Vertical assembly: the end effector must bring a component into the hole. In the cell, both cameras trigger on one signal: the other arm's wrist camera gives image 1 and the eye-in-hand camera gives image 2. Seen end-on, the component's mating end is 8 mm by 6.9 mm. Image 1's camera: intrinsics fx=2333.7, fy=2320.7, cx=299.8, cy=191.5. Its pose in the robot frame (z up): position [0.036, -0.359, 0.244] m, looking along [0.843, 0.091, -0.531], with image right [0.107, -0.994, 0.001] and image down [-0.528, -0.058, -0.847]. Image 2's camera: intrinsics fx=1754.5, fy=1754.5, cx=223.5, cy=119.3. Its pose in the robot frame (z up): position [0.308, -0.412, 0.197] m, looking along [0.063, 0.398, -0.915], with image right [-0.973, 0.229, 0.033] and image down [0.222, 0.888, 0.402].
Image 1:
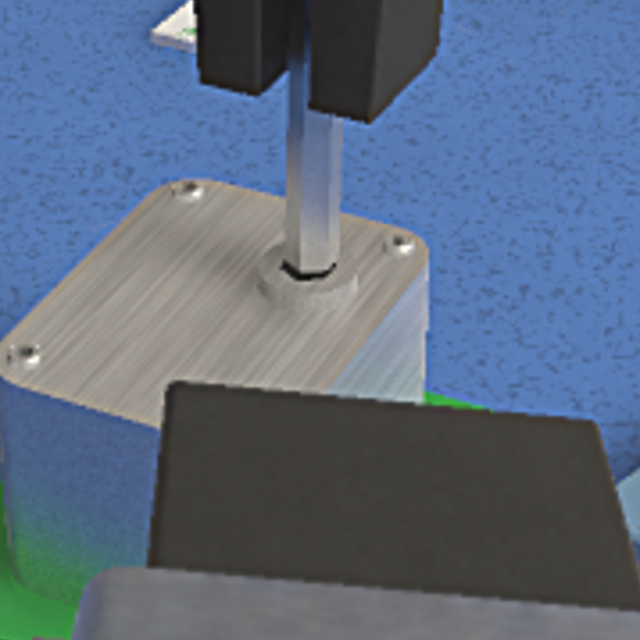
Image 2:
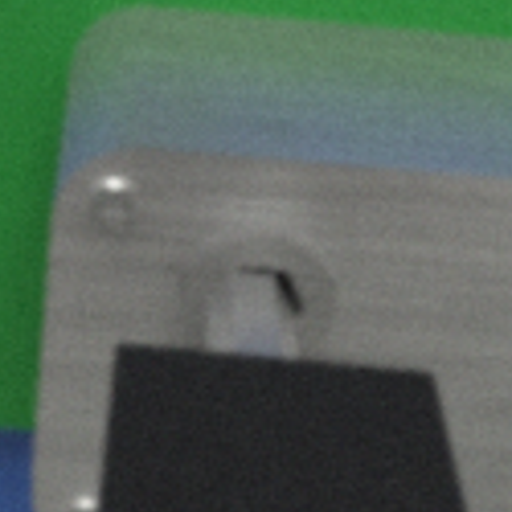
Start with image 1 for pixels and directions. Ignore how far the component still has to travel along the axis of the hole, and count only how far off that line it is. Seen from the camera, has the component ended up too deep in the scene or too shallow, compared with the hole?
Too deep

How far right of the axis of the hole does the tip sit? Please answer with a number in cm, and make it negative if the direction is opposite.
0.0

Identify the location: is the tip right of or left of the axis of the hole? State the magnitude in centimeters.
0.0 cm

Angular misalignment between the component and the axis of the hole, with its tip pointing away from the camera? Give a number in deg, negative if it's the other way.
0

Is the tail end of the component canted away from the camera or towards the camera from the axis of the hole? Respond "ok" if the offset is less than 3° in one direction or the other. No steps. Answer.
ok

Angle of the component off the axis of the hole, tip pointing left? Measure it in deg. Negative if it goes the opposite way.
1
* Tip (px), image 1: [311, 261]
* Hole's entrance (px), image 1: [308, 265]
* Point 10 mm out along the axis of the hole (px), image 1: [308, 208]
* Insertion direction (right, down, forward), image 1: [0.00, 0.85, 0.53]
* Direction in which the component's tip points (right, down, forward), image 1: [-0.02, 0.85, 0.53]
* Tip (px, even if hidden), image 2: [248, 303]
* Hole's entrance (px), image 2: [259, 303]
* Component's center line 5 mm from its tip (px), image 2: [250, 330]
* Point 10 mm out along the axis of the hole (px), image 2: [265, 359]
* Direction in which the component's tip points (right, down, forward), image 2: [-0.02, -0.39, 0.92]
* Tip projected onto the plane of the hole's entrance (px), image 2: [248, 302]
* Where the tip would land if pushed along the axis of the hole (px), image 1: [311, 262]
